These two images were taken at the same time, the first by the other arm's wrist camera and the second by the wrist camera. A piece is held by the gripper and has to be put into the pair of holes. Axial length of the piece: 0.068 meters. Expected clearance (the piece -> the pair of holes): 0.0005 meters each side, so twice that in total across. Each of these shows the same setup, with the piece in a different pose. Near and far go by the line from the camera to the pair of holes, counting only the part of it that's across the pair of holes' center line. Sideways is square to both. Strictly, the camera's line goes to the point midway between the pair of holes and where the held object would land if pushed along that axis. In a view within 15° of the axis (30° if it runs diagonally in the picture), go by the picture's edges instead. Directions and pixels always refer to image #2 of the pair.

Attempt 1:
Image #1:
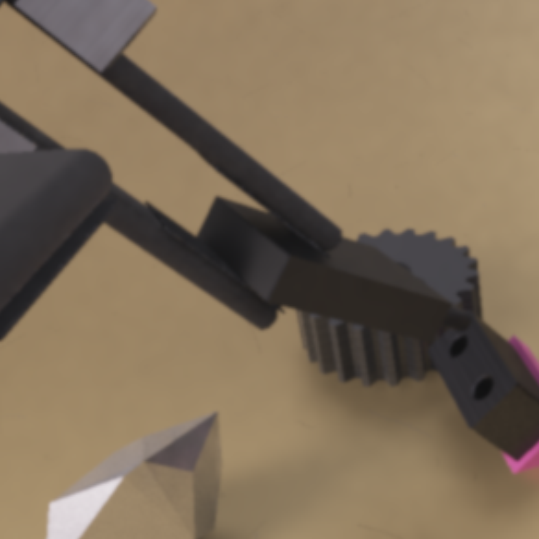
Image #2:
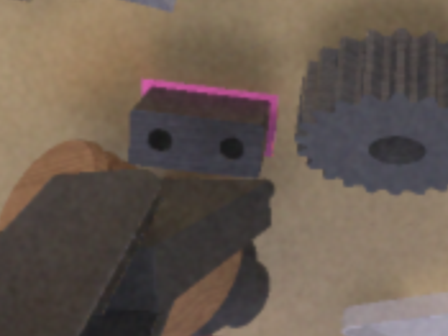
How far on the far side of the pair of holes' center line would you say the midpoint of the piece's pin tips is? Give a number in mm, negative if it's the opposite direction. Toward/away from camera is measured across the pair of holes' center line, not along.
2.2
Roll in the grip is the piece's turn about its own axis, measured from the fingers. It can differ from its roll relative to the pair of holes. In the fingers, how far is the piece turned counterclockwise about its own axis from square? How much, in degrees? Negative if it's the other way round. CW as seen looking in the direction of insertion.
2
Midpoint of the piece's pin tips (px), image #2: (230,188)
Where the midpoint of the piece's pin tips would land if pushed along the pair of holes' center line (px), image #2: (237,168)
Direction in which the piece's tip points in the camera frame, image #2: [0.21, -0.09, 0.97]

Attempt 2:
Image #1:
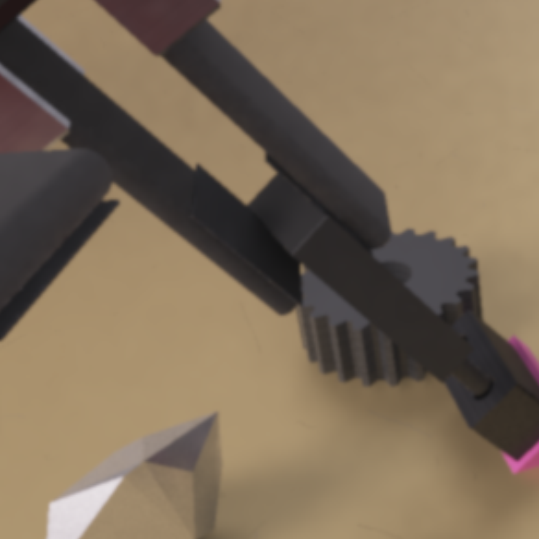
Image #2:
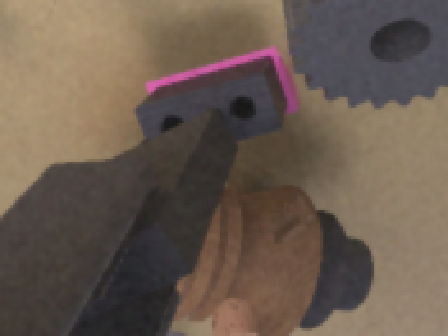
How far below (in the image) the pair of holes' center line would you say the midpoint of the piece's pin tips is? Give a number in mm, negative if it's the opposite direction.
1.7
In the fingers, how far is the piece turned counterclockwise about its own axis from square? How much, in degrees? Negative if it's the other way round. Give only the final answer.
23
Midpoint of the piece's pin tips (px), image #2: (181,131)
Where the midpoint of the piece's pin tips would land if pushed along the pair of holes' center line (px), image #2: (186,124)
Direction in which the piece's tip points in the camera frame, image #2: [-0.03, -0.34, 0.94]
